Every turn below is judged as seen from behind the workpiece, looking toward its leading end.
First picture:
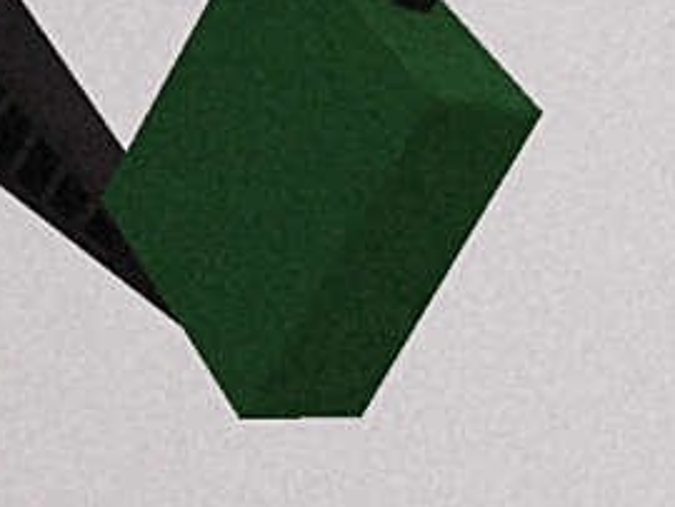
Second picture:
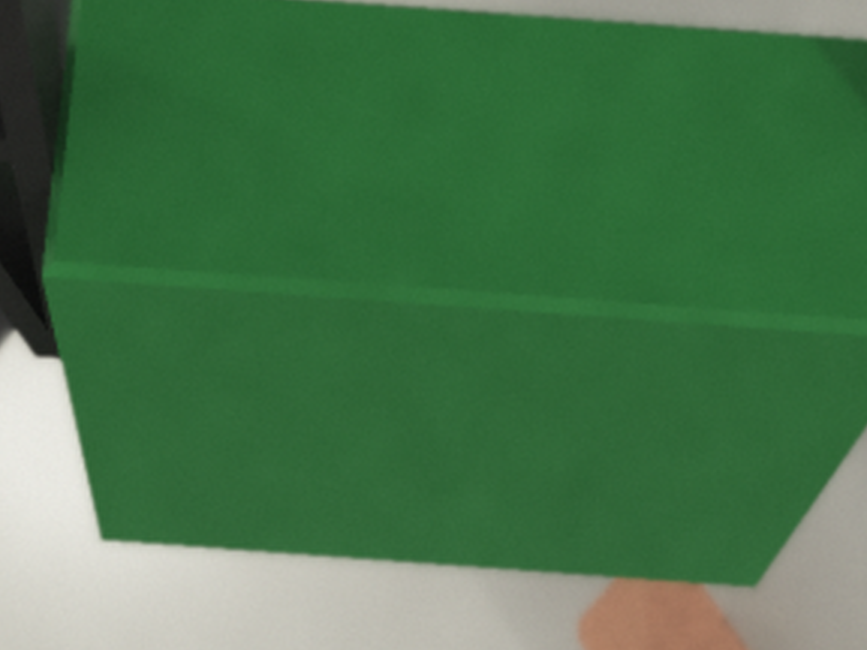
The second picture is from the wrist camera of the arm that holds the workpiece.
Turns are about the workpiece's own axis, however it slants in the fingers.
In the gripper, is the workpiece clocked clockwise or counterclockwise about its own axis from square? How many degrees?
clockwise, 3°
